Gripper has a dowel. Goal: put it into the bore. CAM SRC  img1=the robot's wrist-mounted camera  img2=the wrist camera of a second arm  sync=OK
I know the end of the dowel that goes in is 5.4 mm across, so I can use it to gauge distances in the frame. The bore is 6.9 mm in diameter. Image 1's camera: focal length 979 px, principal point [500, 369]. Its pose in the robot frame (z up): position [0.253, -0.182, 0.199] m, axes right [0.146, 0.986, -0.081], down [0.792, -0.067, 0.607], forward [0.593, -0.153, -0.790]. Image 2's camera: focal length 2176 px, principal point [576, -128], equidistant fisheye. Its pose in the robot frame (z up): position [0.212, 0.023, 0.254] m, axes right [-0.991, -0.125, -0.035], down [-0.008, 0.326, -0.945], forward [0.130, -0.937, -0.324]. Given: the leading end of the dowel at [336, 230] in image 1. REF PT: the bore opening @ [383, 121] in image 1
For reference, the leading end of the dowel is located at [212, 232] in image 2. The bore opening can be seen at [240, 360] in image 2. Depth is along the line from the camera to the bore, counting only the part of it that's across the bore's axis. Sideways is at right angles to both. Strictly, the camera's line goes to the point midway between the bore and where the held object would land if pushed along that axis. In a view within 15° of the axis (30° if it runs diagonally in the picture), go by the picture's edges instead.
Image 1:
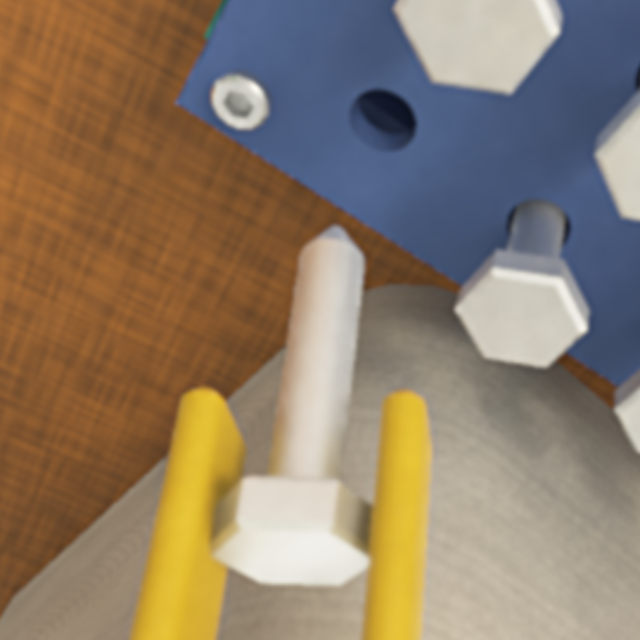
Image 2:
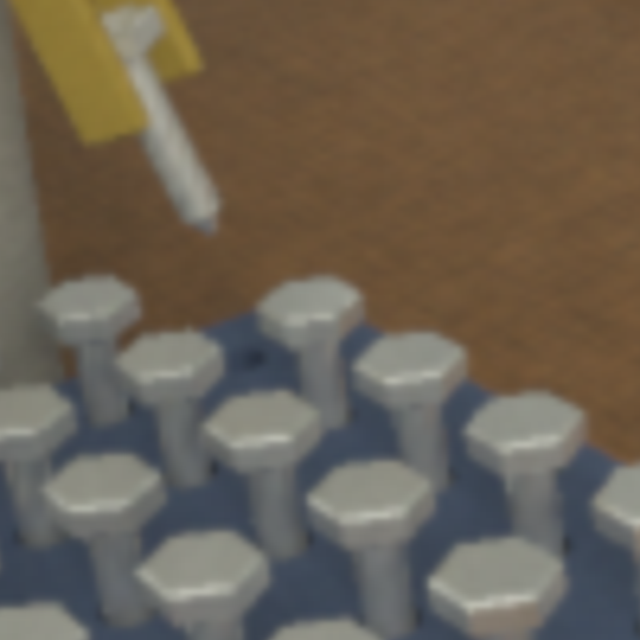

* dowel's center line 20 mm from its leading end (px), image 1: [309, 432]
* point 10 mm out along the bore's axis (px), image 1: [358, 172]
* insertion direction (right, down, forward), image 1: [0.13, -0.66, 0.74]
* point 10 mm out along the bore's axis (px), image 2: [228, 291]
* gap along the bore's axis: 18 mm
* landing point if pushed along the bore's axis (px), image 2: [234, 360]
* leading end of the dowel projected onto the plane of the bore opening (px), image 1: [383, 129]
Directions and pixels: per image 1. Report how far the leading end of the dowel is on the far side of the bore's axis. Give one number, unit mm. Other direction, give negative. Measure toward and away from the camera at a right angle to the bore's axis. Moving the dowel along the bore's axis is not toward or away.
1
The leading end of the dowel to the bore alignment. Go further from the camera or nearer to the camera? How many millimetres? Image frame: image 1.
nearer, 1 mm
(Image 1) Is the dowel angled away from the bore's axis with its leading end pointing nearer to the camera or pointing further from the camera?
nearer
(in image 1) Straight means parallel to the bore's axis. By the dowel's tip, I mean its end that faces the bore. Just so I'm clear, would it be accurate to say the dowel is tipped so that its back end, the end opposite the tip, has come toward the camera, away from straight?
No
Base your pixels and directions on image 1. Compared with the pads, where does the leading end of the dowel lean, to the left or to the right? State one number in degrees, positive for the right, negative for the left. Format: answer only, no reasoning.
0
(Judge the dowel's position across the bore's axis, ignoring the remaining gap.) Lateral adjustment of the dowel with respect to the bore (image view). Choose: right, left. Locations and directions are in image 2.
Right
